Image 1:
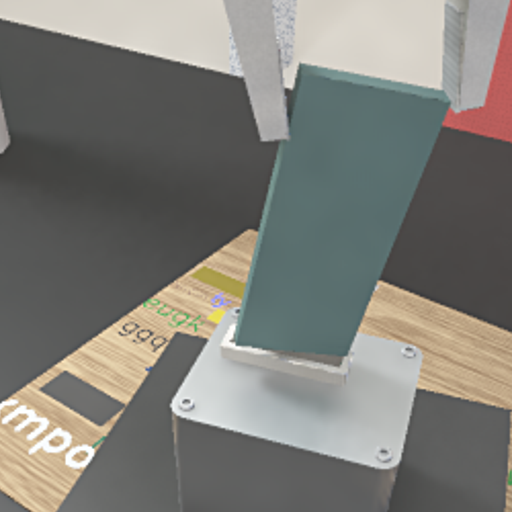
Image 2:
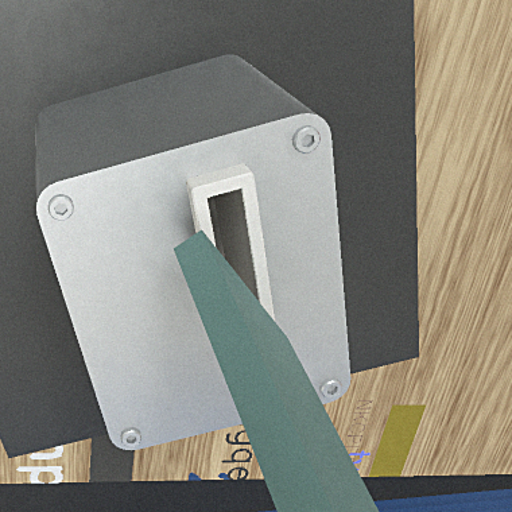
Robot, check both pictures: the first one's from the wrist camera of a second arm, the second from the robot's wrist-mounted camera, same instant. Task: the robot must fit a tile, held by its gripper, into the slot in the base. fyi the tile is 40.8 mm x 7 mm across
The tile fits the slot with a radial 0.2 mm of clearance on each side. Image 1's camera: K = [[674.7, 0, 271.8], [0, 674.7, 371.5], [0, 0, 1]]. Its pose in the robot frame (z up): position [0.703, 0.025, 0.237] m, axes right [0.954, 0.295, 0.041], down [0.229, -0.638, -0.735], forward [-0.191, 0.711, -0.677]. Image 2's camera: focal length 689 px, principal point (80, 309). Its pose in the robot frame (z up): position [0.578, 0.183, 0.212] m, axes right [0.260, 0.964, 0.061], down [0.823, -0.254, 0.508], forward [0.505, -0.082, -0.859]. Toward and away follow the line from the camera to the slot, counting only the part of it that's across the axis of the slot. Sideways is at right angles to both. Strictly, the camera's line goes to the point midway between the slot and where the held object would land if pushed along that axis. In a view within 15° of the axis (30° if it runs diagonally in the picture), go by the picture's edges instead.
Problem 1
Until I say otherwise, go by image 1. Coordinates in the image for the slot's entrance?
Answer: (286, 348)
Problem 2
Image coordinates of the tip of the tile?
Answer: (291, 345)
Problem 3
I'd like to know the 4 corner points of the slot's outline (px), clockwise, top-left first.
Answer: (236, 329), (344, 354), (339, 367), (229, 341)
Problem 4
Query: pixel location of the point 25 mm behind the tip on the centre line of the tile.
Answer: (308, 290)
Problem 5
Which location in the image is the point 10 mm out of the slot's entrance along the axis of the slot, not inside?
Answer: (288, 326)
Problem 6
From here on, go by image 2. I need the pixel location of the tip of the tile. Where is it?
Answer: (234, 295)
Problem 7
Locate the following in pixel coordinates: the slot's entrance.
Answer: (238, 277)
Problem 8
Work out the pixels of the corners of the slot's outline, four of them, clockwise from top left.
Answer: (207, 198), (241, 189), (266, 346), (235, 354)
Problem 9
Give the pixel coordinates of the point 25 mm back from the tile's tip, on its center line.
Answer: (272, 376)
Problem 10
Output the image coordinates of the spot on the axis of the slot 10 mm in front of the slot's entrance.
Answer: (250, 299)
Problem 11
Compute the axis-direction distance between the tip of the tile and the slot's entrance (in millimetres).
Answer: 3.8 mm
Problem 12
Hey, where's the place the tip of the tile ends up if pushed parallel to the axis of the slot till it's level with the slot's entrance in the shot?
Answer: (230, 287)
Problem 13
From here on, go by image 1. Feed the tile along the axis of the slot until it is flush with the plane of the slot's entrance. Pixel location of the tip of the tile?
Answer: (290, 353)
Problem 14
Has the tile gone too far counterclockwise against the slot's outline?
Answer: Yes
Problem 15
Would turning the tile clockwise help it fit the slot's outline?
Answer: Yes.
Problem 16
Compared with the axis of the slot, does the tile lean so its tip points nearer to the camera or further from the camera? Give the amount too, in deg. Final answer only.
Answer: Further, 1 degree
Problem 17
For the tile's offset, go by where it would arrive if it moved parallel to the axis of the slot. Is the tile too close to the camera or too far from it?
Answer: Too close
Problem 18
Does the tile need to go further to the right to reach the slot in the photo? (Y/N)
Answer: N
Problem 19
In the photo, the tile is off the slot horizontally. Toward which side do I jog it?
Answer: The left side
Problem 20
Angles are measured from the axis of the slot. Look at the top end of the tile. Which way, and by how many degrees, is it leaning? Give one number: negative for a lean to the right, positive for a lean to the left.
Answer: -10°
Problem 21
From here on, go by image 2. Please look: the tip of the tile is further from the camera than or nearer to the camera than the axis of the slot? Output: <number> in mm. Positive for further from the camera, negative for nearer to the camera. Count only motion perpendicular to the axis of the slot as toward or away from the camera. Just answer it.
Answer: 1.4
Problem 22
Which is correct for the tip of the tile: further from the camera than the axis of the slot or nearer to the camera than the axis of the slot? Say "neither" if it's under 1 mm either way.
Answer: Further
